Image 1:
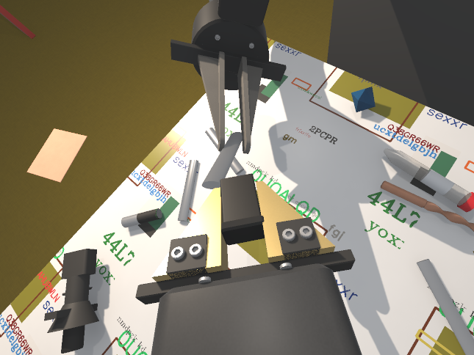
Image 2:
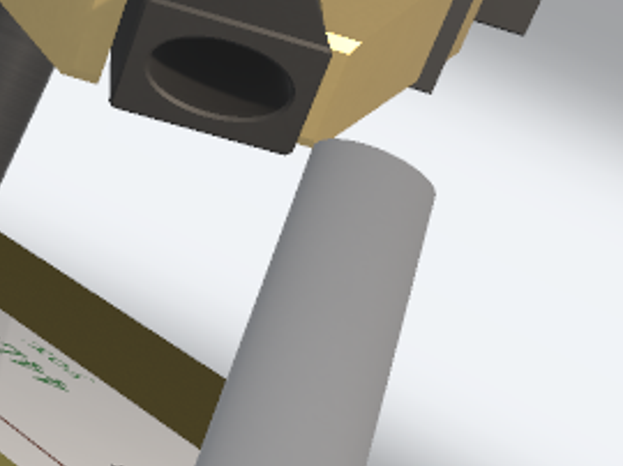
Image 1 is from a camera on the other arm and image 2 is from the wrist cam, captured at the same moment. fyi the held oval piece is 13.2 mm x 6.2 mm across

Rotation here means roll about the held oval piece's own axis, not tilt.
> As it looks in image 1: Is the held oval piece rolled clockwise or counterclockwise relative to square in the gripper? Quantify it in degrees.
counterclockwise, 18°

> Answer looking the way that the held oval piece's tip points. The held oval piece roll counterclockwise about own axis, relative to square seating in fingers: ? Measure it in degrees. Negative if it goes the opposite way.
-18
